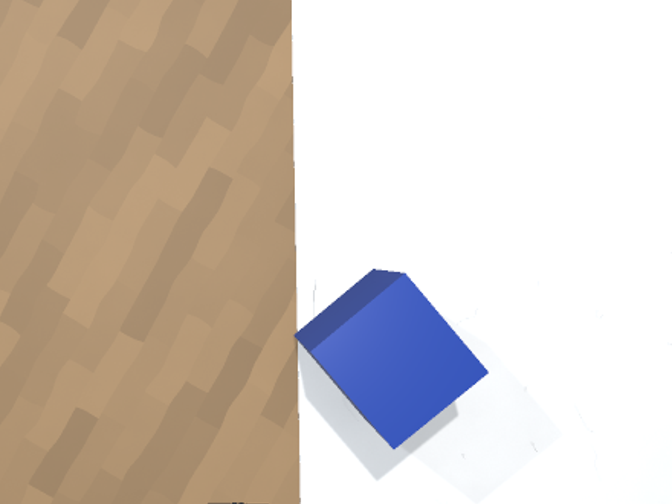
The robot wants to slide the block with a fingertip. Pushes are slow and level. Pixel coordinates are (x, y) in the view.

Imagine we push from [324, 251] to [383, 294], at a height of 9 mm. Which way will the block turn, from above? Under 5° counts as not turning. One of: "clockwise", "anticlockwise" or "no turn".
clockwise
